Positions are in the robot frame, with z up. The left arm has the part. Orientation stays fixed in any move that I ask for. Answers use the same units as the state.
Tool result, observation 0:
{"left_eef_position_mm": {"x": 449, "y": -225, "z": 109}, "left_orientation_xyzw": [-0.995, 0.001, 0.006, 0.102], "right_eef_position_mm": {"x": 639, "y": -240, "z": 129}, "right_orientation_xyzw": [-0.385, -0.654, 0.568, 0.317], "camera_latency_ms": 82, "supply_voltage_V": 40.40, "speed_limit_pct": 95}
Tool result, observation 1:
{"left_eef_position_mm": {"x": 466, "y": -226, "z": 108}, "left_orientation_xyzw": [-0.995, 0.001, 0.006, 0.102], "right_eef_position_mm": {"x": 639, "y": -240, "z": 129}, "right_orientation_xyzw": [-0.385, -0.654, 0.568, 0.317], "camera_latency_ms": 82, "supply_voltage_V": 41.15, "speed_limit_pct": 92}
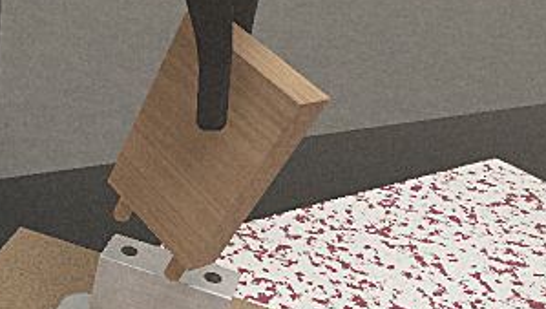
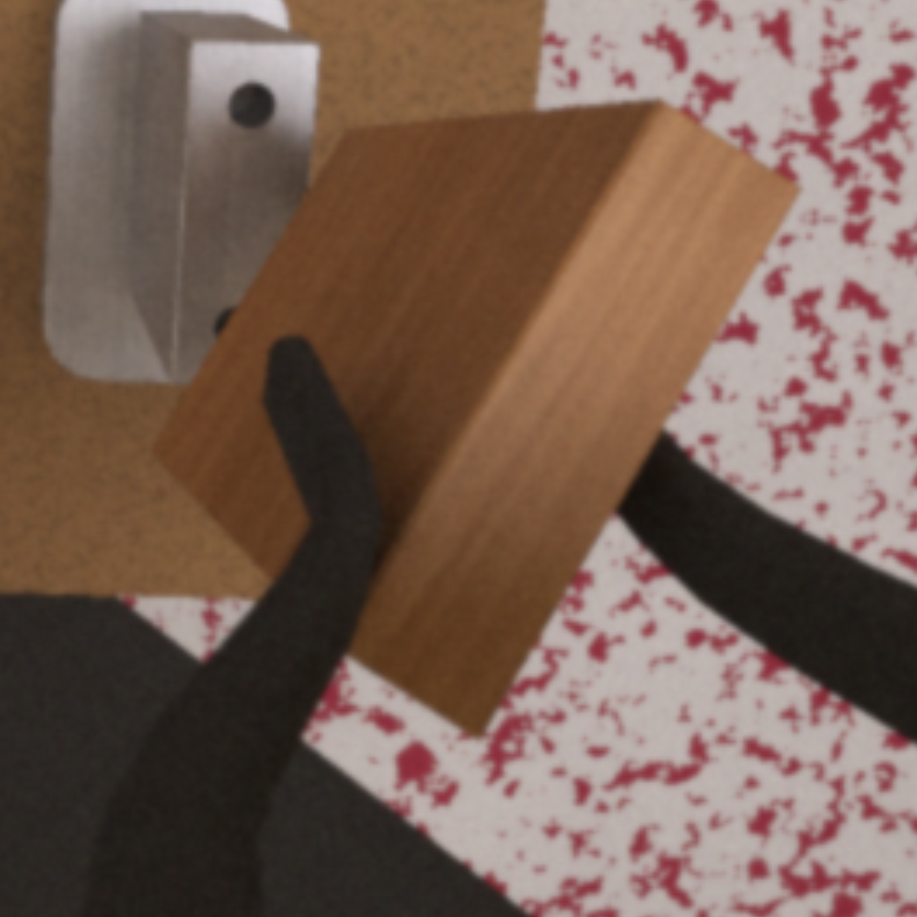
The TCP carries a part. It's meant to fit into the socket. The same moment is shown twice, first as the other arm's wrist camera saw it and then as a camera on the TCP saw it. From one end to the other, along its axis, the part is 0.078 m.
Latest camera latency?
82 ms
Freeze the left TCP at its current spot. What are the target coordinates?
{"x": 466, "y": -226, "z": 108}
